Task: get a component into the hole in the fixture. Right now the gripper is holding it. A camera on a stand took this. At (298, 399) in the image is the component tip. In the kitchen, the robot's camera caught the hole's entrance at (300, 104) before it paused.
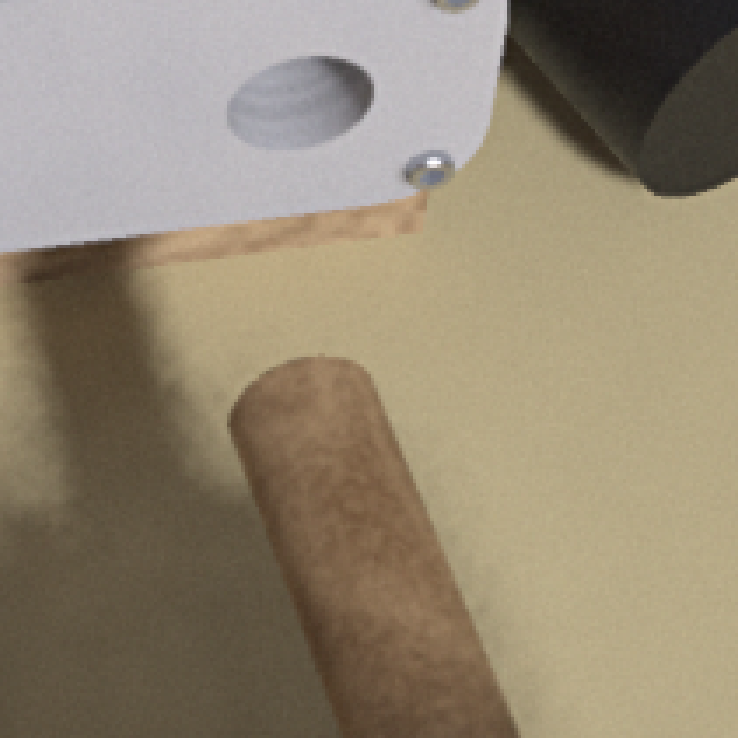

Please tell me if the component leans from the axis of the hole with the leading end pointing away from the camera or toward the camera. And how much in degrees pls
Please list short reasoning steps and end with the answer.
If it were straight, the component would be seen about 59° from end-on
It's seen about 56° from end-on
Its tail end leans 59 - 56 = 3° toward the camera, so its leading end points away from the camera
Answer: 3° away
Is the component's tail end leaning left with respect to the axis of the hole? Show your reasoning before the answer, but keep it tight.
Leading end at (298, 399)
30 mm back along its center line: (408, 680)
If it were straight, that would be at (371, 701)
The difference has a component of 40.8 px right
At about 11.96 px/mm, that's 40.8 / 11.96 = 3.4 mm
Its tail end leans asin(3.4 / 30) = 7° that way, so its leading end points left
Answer: no
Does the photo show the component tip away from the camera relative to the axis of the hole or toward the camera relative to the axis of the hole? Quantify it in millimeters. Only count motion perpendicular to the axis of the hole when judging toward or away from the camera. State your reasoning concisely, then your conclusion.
Leading end at (298, 399), hole at (300, 104)
Gap along the axis ≈ 27.0 mm
Pushed straight in, it lands at (240, 162)
Its miss has a component of 42.0 px away from the camera
Scale that way ≈ 6.19 px/mm
Offset = 42.0 / 6.19 = 6.8 mm
Answer: 6.8 mm away
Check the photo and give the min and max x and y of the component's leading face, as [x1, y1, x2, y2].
[234, 355, 361, 441]
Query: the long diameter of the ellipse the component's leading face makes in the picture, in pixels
133
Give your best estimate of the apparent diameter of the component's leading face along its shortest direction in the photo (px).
76
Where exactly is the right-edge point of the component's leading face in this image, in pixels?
(361, 377)
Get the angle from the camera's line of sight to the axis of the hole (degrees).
54
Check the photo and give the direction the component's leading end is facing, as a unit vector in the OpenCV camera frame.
[-0.25, -0.67, 0.70]
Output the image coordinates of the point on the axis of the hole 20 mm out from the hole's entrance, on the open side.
(346, 277)
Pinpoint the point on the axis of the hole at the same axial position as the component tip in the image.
(363, 342)
